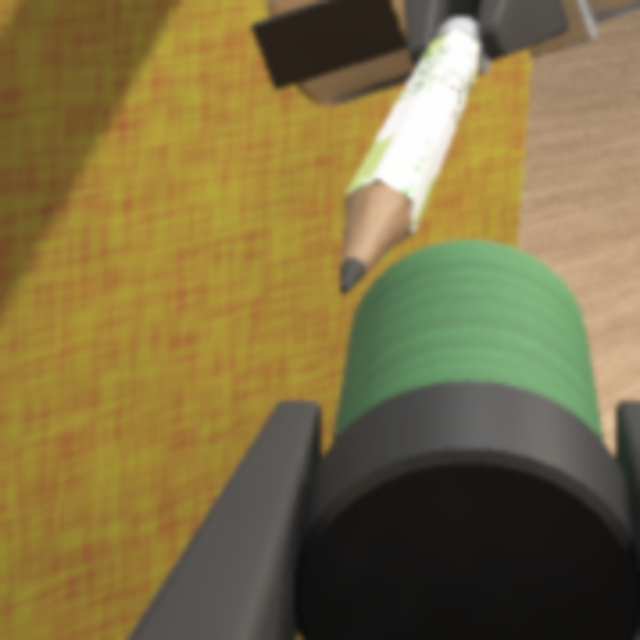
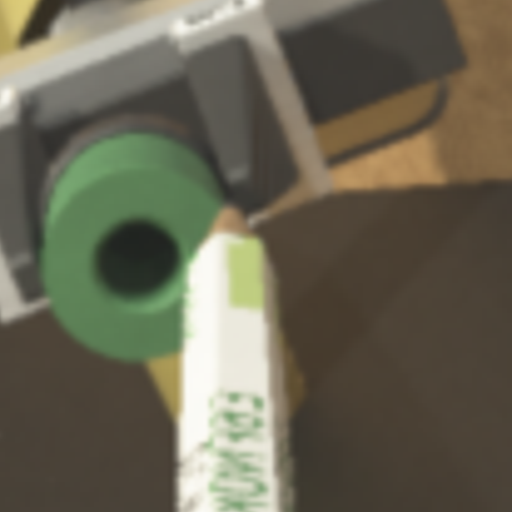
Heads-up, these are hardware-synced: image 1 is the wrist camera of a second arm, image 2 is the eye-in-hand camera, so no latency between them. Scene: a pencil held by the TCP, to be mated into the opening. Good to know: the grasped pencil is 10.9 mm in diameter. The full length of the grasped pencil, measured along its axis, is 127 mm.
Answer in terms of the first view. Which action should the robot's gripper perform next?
Swing the pencil's tail end 7 degrees to the left and 6 degrees toward the viewer, pivoting on its leading end. Move the pencil 1.5 cm to the right and 0.3 cm away from the viewer. Then slide it straight in.
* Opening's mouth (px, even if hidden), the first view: (468, 347)
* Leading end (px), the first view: (343, 290)
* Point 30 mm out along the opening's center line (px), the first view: (468, 224)
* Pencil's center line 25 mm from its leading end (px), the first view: (379, 213)
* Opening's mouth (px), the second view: (141, 265)
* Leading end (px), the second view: (230, 204)
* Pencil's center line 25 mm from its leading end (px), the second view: (231, 272)
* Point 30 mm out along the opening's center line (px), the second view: (145, 322)
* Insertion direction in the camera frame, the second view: [-0.07, -0.13, 0.99]
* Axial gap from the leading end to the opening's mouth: 0.5 cm
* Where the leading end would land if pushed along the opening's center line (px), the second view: (227, 196)
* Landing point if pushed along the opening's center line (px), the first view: (339, 312)
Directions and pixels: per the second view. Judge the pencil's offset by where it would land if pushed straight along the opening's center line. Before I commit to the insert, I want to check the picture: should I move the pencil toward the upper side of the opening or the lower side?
Move it toward the lower side in the picture.
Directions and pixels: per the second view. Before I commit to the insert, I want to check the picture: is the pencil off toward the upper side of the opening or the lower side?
It's off toward the upper side in the picture.
